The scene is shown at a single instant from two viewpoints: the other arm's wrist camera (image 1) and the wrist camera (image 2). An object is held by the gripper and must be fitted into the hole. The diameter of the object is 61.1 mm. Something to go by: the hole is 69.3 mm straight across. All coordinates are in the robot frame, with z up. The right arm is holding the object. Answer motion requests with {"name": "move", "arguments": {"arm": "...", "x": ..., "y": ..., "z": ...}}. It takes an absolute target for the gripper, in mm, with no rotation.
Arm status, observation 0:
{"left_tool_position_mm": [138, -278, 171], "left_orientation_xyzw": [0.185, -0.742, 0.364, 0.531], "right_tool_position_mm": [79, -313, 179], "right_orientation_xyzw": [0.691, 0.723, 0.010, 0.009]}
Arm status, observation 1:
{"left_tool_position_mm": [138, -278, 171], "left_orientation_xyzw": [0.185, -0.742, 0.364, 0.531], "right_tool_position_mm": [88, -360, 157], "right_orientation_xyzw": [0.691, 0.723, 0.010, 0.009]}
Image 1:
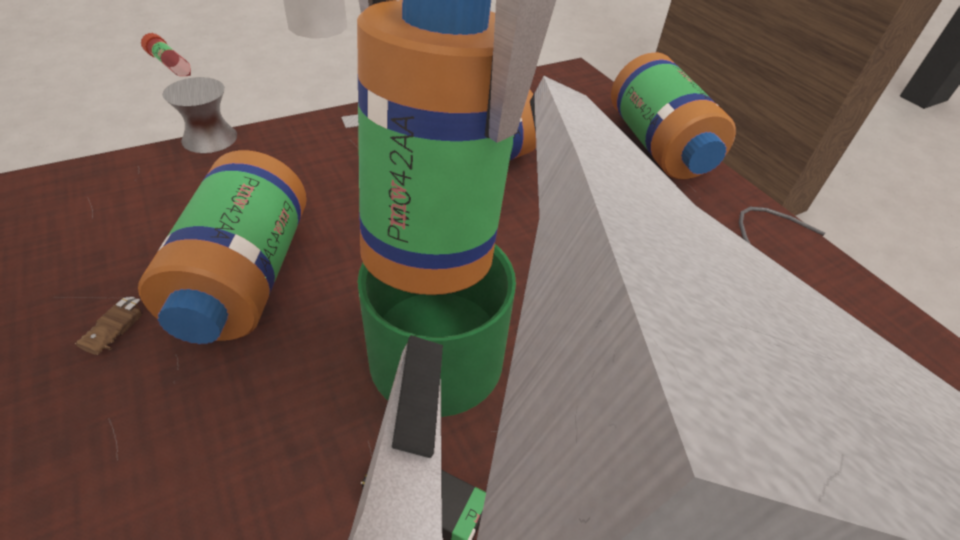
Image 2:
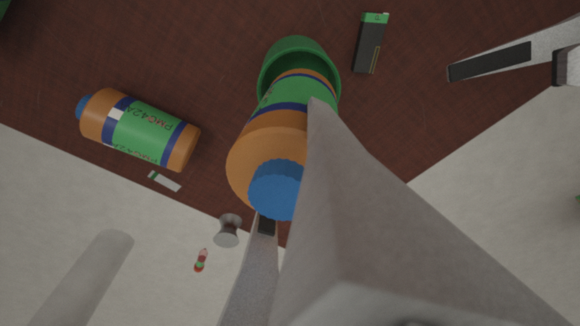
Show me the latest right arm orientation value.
[0.691, 0.723, 0.010, 0.009]
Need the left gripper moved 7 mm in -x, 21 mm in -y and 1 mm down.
{"name": "move", "arguments": {"arm": "left", "x": 131, "y": -299, "z": 170}}
